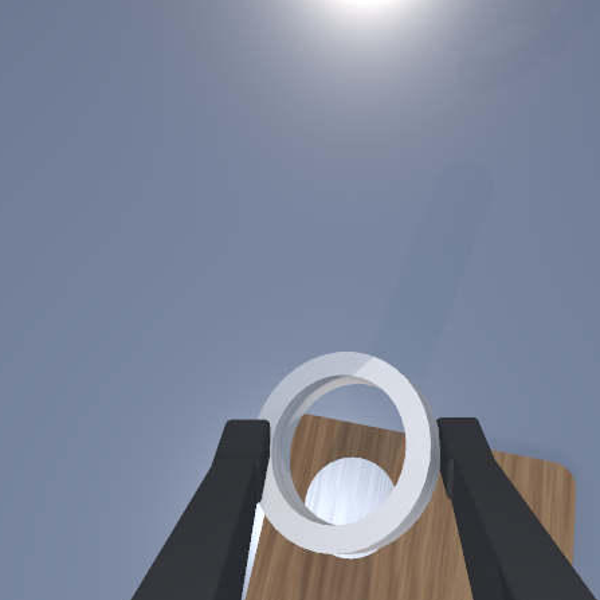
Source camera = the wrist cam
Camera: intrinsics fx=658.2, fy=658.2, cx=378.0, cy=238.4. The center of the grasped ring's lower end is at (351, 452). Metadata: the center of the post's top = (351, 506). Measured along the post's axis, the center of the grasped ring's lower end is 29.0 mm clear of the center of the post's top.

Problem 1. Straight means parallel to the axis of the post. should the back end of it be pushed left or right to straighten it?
right

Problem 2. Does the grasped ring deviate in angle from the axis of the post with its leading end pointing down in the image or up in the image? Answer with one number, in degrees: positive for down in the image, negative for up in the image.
1.6

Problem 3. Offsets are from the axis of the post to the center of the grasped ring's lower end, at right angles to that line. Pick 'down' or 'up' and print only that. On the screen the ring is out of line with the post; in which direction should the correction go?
down

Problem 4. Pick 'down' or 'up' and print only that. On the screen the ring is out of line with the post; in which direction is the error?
up

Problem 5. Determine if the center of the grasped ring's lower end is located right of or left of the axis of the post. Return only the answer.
Left

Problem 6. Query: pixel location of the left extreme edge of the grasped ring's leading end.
(269, 456)

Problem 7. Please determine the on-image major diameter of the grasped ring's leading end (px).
193 px

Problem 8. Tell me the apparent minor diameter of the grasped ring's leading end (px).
170 px

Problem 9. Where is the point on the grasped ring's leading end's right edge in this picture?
(441, 447)

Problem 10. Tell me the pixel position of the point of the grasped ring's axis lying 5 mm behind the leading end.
(341, 448)

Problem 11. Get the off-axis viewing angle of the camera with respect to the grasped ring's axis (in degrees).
22.0°

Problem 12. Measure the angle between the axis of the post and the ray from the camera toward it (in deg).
3.5°

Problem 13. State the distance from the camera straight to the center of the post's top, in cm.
15.4 cm

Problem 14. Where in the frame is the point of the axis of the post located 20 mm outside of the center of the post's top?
(357, 503)

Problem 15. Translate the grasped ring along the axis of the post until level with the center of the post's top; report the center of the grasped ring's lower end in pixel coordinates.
(344, 466)

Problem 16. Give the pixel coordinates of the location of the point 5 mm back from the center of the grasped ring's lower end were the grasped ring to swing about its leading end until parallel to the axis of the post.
(353, 449)
